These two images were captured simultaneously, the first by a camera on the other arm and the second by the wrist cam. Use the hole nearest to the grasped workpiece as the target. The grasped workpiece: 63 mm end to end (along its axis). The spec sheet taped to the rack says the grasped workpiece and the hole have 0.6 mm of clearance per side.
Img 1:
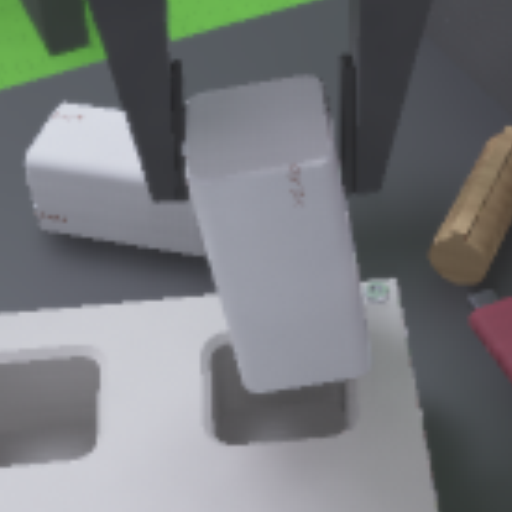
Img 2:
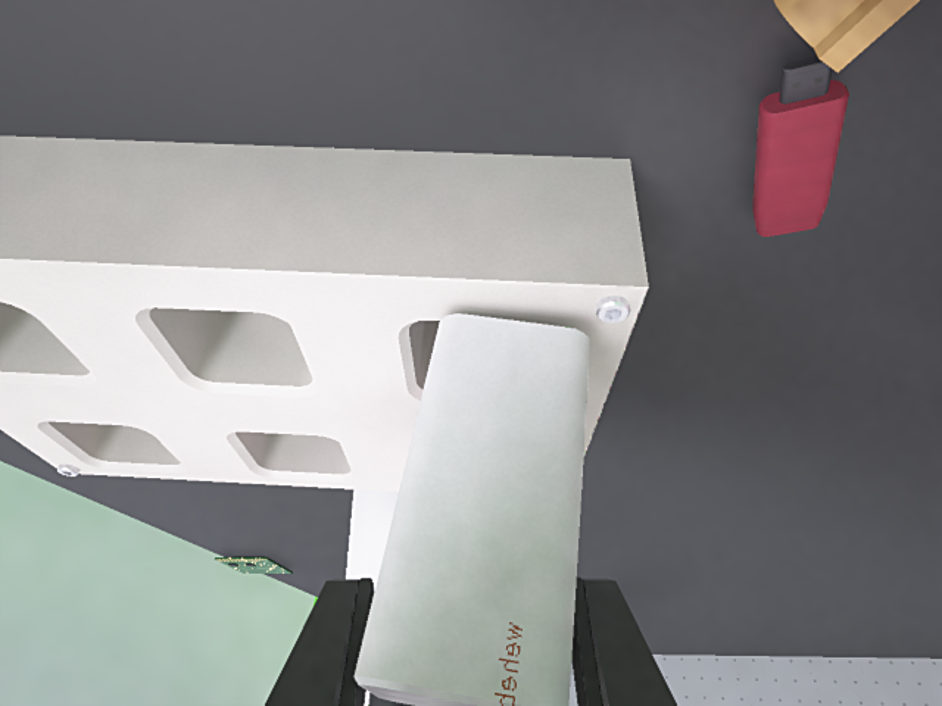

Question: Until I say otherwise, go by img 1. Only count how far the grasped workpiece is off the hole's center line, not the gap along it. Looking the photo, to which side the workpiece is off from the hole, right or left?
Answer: Right
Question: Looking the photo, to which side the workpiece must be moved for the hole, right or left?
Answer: Left
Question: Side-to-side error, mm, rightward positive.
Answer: 6.7 mm
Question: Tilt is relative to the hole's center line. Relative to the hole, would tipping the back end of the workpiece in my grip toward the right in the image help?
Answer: Yes
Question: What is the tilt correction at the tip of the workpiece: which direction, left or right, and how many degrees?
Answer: Left, 6°
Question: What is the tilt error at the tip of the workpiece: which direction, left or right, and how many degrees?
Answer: Right, 6°
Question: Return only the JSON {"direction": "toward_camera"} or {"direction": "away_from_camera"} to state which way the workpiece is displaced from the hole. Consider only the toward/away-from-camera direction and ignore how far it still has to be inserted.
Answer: {"direction": "away_from_camera"}
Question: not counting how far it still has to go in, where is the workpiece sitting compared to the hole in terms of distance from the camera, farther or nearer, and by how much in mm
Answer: farther, 9.3 mm
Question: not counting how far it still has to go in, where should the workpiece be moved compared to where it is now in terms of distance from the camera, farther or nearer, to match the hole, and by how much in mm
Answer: nearer, 9.3 mm
